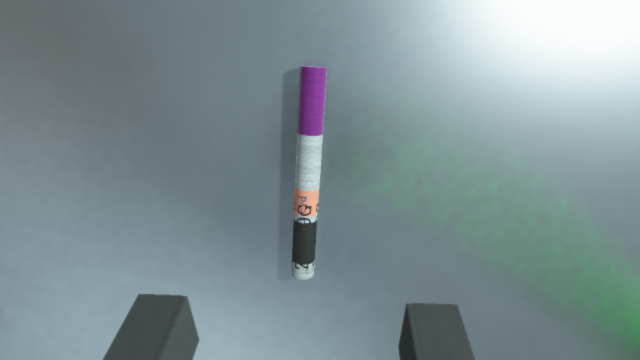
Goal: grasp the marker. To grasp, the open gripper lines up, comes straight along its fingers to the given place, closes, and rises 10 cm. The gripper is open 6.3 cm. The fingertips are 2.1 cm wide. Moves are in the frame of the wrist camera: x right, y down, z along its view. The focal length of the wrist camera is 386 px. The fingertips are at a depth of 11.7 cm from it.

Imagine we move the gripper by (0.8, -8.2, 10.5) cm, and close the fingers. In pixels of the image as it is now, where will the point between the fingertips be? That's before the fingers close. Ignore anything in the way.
(322, 111)

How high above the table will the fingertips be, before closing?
2.3 cm

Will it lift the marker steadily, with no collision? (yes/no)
no
